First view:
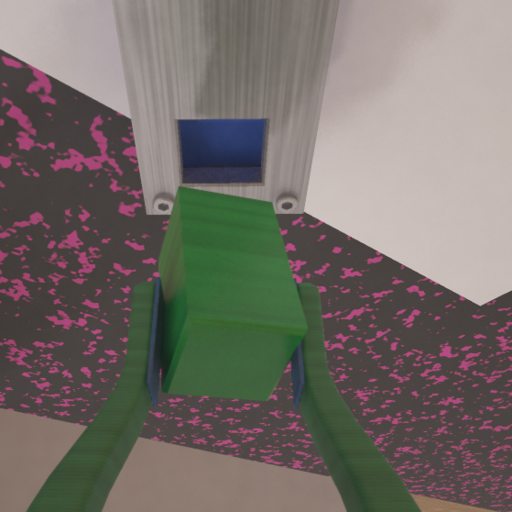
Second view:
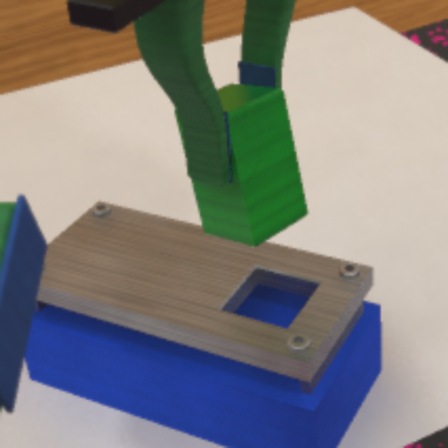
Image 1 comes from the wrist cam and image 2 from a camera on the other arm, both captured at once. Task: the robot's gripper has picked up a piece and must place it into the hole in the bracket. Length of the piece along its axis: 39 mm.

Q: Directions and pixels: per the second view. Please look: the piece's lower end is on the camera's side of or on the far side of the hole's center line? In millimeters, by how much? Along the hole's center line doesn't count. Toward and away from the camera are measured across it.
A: Camera's side, 1.4 mm
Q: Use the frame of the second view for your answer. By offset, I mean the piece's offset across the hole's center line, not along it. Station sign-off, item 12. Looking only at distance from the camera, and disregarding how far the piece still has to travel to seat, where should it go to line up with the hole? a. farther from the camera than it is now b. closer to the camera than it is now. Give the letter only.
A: a
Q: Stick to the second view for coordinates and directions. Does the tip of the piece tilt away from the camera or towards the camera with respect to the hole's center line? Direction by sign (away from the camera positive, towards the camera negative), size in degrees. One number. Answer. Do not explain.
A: -10
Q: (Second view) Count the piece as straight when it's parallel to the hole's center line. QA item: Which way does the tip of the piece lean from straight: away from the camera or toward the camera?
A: The tip leans 10° toward the camera.
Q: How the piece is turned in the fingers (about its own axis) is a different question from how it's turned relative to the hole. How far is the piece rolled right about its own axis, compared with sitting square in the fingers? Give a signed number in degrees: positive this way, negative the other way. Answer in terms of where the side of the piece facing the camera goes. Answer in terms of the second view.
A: -16
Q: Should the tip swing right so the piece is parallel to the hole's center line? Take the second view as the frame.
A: No
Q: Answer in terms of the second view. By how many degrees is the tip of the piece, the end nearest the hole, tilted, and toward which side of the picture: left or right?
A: 6° to the right
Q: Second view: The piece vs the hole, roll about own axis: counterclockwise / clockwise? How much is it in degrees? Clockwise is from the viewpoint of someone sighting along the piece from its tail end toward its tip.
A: Clockwise, 16 degrees
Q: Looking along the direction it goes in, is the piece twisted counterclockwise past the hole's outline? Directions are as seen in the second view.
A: No.
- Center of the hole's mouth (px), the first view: (222, 154)
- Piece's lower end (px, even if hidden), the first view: (213, 229)
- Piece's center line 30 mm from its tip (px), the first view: (227, 327)
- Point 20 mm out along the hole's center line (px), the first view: (222, 211)
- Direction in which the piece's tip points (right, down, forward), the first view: [-0.10, -0.66, 0.75]
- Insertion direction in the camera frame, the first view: [-0.01, -0.79, 0.62]
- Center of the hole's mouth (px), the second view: (270, 295)
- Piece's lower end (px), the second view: (256, 226)
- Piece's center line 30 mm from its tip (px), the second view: (235, 128)
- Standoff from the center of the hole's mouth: 26.4 mm
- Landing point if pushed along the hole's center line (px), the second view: (263, 298)
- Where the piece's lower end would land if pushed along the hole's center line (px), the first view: (213, 151)
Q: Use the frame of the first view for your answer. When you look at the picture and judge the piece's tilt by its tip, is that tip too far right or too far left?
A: The tip is too far left.
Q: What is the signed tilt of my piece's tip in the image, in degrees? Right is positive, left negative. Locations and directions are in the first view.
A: -5°
